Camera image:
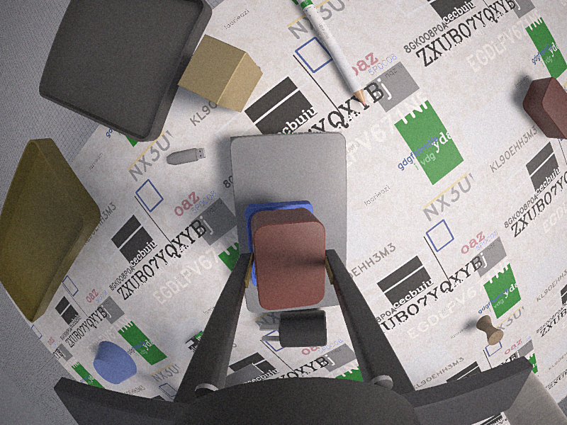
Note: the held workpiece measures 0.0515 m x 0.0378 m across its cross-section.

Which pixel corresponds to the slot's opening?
[281, 247]
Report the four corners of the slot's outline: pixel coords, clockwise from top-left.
[246, 209], [311, 205], [313, 280], [254, 285]
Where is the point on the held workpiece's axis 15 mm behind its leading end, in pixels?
[287, 258]
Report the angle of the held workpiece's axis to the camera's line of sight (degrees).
23
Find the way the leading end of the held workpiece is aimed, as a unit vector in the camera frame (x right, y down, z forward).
[-0.17, -0.23, 0.96]
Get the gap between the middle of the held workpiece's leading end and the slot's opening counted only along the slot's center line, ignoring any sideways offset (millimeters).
23
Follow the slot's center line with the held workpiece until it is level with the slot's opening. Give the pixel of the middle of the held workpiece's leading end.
[281, 237]
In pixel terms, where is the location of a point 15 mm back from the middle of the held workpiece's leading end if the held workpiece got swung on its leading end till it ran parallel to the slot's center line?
[285, 259]
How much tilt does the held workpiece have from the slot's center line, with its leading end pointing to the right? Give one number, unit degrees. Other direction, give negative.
-5
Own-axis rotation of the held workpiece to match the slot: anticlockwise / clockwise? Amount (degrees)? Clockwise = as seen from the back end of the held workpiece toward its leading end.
1° anticlockwise
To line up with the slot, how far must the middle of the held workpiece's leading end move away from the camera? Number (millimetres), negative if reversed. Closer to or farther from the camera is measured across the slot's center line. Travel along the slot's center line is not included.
8
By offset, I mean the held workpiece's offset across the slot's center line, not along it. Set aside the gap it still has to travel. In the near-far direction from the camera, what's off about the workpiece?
It's too near the camera.
